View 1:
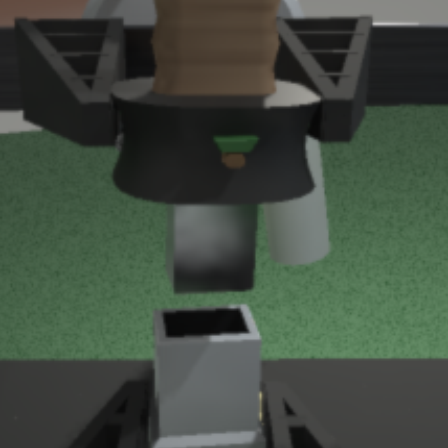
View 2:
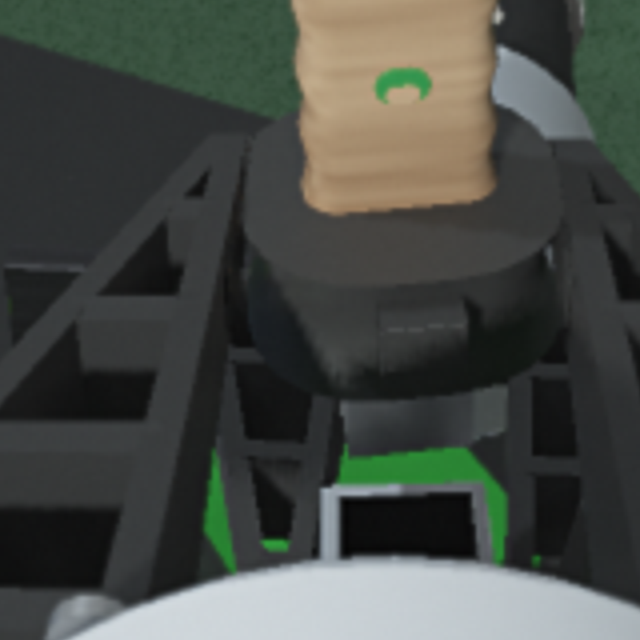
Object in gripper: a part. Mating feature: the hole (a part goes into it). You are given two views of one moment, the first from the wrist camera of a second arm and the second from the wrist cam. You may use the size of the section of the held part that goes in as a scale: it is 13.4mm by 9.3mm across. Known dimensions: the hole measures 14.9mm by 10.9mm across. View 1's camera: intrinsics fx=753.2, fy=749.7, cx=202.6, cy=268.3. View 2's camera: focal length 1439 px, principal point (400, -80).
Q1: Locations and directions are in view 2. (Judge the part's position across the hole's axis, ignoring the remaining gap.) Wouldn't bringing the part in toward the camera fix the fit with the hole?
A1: Yes
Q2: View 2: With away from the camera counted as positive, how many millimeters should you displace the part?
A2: -6.0 mm
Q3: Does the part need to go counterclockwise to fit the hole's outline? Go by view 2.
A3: No
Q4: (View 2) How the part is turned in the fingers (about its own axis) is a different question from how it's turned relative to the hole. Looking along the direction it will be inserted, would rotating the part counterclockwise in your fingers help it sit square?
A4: No
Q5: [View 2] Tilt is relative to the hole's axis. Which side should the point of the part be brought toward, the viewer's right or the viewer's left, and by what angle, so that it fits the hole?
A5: The viewer's left, 2°
